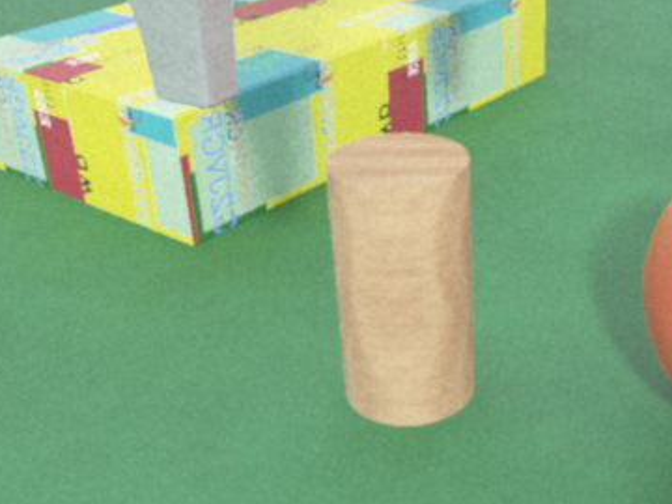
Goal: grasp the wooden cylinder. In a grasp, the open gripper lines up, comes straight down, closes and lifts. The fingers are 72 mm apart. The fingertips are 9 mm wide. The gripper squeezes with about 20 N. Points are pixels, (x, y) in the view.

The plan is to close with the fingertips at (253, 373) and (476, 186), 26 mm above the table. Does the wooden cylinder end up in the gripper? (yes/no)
yes
